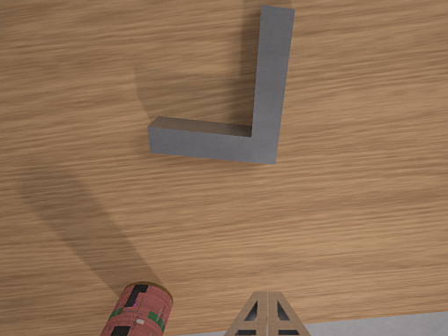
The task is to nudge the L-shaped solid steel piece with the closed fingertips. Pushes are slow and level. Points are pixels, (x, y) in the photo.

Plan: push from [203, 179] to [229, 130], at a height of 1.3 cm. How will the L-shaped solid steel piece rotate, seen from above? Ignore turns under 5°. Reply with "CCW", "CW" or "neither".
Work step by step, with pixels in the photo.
In the photo, it goes mostly up.
The center of mass is at [240, 112].
The push's line passes through the center of mass.
Pushing up, through the center of mass, slides it with almost no turn.
Answer: neither
